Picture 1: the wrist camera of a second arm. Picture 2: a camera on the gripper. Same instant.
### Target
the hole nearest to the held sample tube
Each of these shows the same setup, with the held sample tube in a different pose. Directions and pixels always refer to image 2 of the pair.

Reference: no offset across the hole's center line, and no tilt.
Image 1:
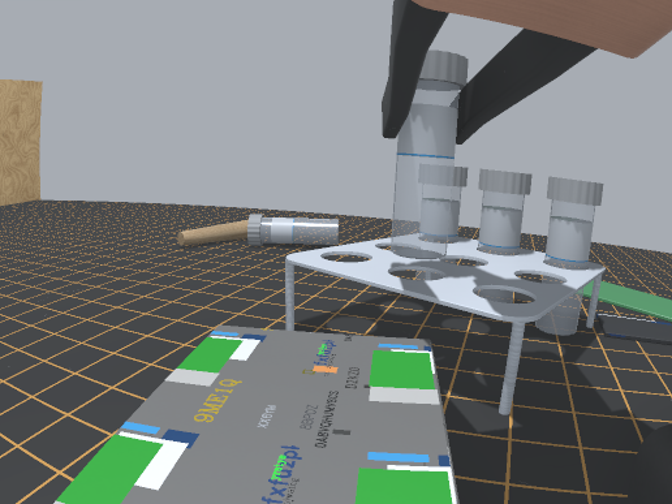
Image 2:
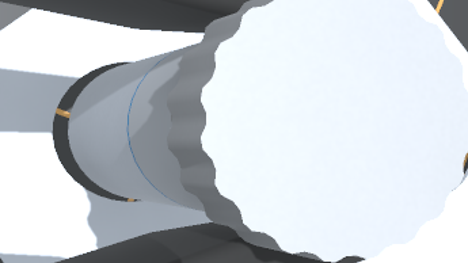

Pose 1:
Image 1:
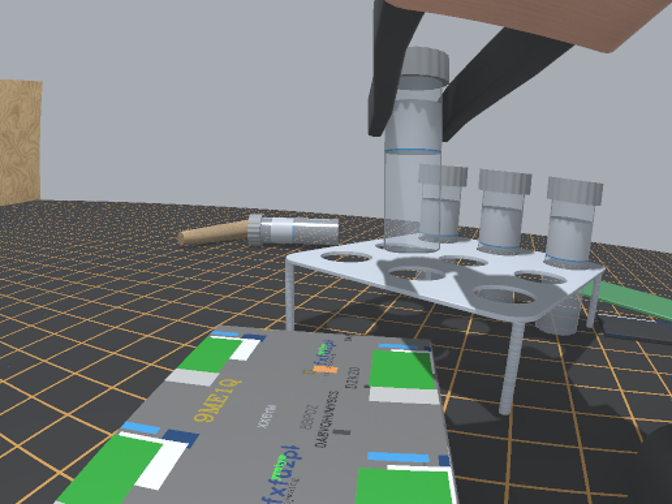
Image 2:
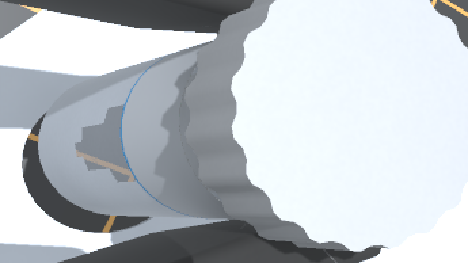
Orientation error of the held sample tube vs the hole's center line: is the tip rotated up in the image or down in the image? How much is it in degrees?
down, 2°
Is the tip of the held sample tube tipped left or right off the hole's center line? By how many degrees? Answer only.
left, 5°
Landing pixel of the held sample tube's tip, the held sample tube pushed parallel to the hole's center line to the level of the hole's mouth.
(106, 145)

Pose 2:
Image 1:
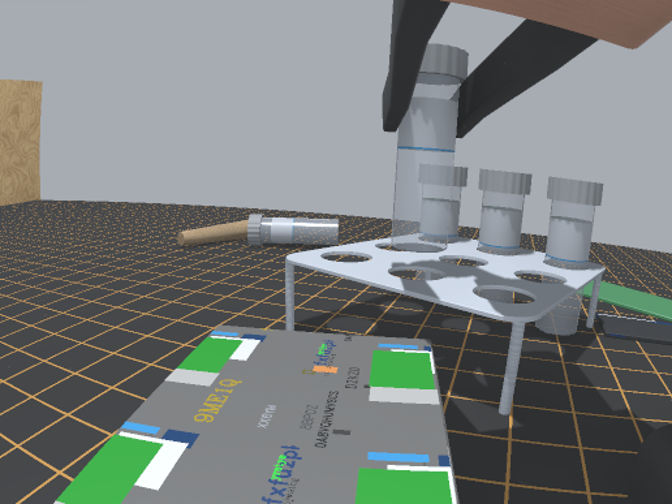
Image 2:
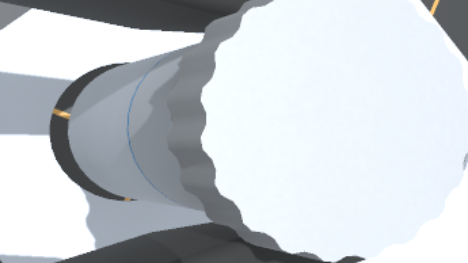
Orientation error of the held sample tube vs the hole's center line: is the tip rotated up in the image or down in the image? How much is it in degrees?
0°
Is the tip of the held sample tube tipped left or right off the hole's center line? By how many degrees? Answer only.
0°
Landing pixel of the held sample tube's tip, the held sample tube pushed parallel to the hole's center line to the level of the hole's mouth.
(131, 131)

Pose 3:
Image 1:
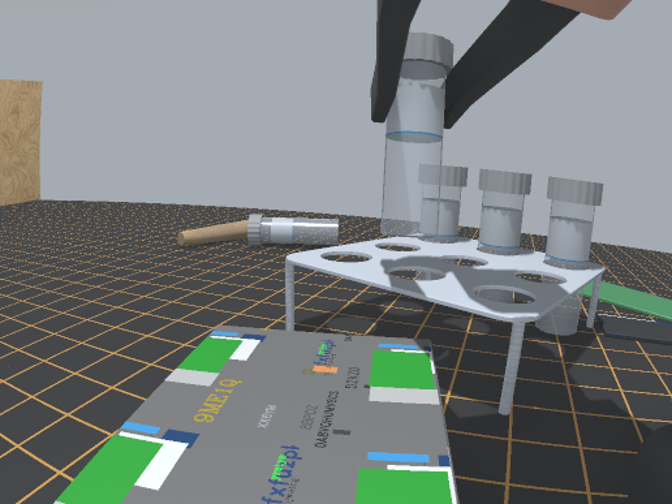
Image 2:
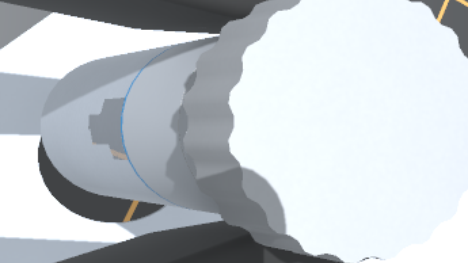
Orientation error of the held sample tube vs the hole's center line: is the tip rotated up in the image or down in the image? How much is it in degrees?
0°
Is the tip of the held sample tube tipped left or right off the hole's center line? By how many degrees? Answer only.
left, 7°
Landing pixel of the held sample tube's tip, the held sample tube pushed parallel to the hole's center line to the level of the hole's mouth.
(105, 128)

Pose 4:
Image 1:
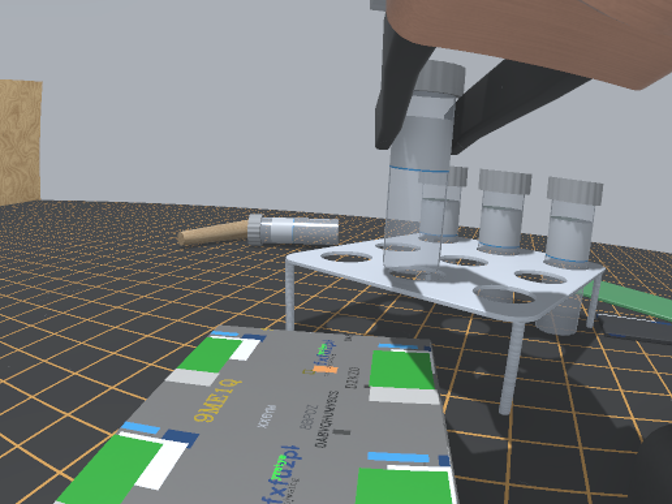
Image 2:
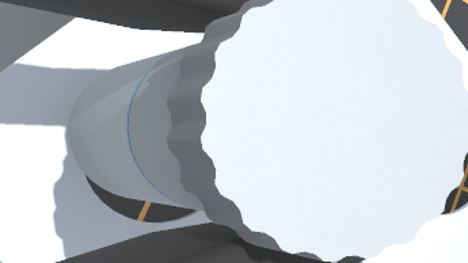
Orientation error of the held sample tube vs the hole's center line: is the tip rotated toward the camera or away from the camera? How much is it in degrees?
away, 4°
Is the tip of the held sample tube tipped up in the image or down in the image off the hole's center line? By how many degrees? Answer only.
0°
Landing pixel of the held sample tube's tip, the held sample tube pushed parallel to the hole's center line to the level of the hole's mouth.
(140, 131)

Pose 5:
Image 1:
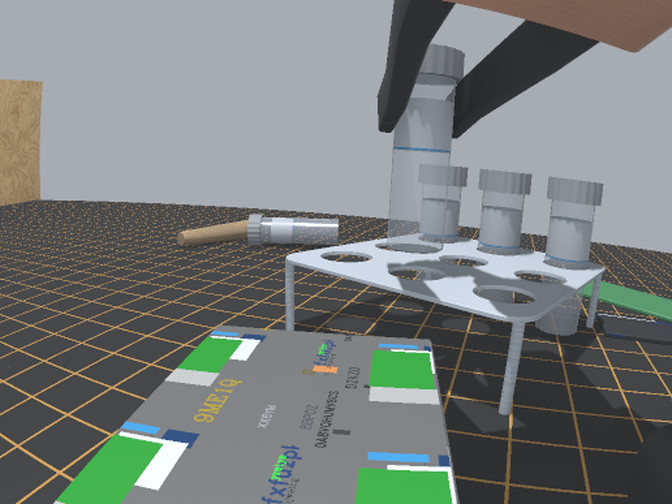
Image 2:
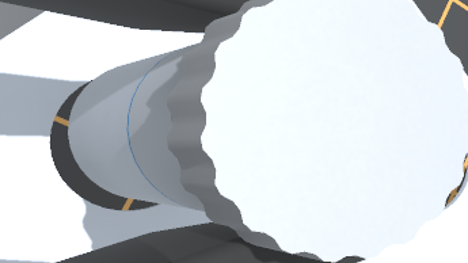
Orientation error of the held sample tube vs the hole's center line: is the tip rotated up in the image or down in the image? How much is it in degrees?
0°
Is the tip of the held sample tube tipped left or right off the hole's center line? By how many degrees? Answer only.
0°
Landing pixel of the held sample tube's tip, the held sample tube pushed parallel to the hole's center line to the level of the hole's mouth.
(131, 131)
